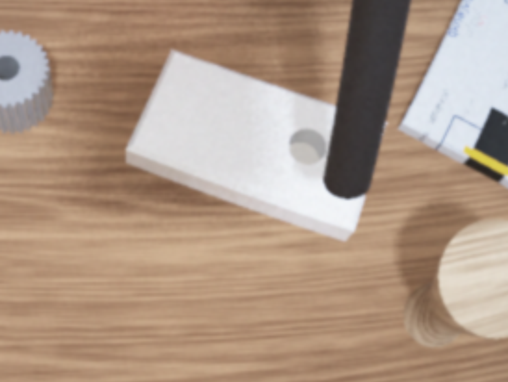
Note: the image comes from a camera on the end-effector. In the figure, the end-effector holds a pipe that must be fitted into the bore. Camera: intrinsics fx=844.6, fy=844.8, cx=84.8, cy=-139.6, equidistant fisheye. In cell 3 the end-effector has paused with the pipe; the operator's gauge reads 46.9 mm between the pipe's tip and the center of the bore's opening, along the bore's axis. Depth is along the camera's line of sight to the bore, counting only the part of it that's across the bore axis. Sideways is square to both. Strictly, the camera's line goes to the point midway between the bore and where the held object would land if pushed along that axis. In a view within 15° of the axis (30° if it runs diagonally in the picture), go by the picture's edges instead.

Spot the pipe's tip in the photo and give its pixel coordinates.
(346, 181)

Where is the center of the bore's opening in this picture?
(307, 146)

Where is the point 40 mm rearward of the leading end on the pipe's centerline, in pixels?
(373, 47)

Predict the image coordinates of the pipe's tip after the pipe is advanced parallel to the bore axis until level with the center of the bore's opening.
(306, 237)

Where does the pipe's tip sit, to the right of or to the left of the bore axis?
right

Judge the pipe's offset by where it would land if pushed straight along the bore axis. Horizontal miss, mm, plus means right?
13.3 mm

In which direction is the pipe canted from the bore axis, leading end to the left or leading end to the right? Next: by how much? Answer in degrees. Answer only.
right, 14 deg

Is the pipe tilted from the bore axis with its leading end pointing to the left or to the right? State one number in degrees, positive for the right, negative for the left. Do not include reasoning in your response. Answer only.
14

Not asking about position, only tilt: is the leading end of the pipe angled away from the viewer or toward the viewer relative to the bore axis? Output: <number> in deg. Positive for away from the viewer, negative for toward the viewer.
-16

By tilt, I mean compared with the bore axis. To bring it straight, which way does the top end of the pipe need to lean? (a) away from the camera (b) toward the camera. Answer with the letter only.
b

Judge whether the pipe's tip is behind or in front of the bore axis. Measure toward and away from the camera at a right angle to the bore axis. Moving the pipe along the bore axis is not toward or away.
in front

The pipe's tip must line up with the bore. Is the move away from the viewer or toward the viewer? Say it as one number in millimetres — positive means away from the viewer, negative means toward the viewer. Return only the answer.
23.8
